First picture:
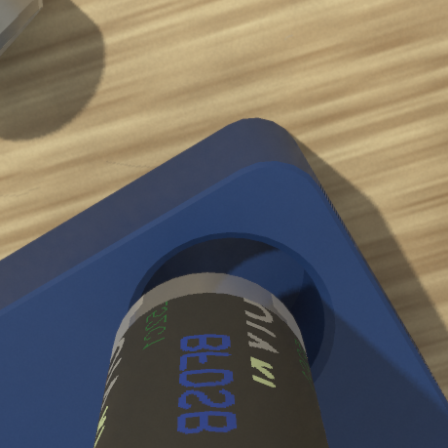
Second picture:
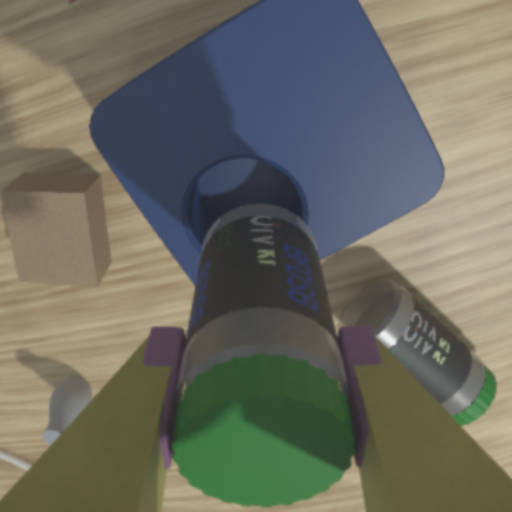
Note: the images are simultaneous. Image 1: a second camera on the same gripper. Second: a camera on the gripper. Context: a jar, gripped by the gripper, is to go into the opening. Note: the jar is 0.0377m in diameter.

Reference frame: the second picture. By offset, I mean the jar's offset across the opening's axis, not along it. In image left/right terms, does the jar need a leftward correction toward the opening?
Yes
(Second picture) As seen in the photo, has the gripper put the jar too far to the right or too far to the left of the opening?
It has put it too far to the right.
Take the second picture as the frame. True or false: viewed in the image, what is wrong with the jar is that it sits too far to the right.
True
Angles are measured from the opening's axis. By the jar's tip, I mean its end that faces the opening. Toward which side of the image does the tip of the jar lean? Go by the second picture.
Left
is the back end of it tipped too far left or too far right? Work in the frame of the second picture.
right
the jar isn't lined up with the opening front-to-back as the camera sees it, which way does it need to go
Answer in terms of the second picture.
forward, toward the camera
